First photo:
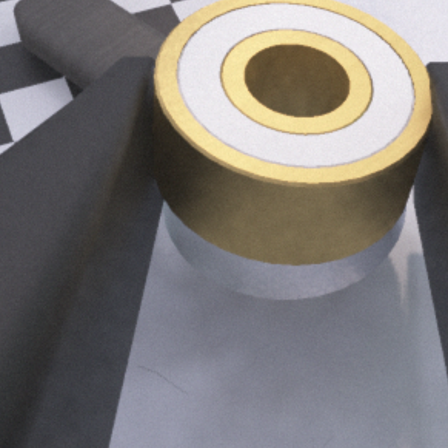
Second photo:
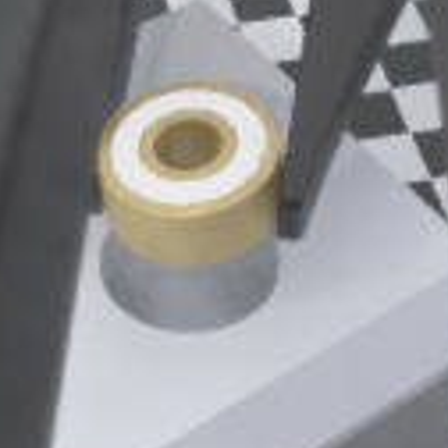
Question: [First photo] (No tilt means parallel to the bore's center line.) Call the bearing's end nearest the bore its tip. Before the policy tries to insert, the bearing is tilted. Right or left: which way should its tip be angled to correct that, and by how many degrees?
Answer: Right, 6 degrees
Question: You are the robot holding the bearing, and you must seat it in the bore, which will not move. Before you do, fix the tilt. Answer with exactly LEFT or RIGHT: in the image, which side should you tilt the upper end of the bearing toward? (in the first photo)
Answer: LEFT
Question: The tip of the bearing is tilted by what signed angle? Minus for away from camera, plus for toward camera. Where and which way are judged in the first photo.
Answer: +2°
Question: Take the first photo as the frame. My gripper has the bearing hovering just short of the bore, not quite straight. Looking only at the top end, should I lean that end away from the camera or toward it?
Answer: Toward the camera.
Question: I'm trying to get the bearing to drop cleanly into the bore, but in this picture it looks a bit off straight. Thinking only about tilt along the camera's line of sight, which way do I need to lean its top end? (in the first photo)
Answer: Toward the camera
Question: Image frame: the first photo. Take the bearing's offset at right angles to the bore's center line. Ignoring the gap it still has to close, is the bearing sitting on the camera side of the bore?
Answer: Yes
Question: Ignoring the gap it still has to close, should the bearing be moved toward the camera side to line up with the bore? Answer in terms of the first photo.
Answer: No
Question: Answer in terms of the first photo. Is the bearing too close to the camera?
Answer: Yes.
